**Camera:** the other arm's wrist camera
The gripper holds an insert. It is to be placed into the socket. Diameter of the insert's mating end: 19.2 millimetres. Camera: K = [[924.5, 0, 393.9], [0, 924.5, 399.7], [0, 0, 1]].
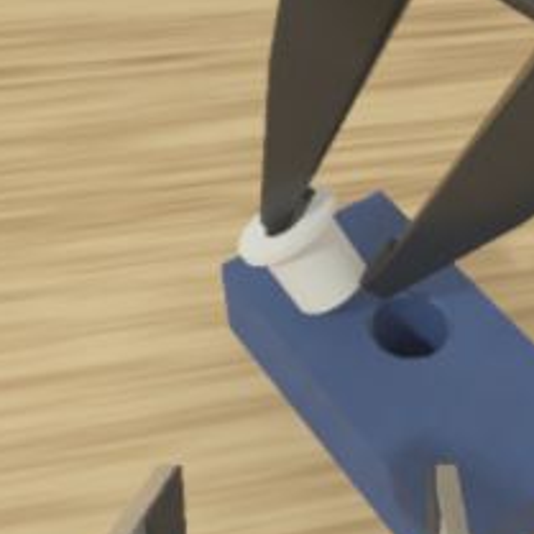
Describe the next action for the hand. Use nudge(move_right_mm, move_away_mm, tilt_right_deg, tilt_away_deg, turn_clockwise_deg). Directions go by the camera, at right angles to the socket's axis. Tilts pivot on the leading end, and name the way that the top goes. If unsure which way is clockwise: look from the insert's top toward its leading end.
nudge(19.9, -5.6, 32, -12, 0)
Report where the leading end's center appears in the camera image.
(331, 285)
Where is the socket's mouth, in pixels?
(410, 324)
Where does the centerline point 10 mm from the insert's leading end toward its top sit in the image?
(310, 255)
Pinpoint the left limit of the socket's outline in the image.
(370, 321)
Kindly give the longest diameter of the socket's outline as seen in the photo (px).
79 px
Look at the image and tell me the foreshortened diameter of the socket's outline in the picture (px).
61 px
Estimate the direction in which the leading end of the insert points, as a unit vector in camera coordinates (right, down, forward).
[0.48, 0.64, 0.60]
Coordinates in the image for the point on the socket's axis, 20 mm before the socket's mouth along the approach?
(416, 269)
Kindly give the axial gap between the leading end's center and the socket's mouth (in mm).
6.4 mm
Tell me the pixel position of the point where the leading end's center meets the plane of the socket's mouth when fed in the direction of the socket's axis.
(331, 302)
